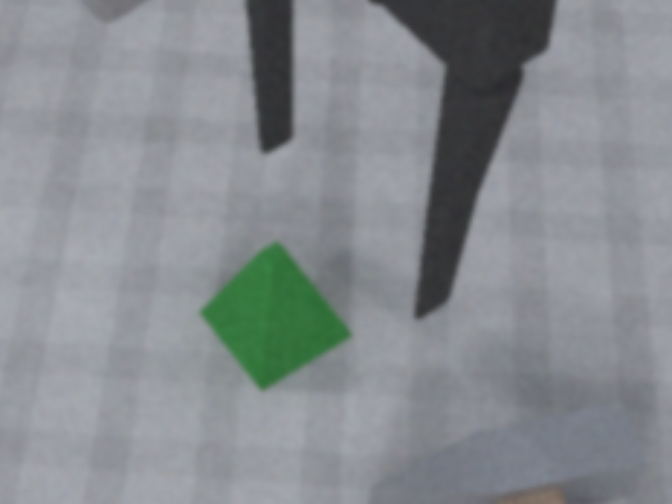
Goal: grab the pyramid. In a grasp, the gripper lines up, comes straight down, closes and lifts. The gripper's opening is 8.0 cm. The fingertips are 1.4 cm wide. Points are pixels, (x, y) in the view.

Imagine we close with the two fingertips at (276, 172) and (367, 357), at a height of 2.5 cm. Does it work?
No
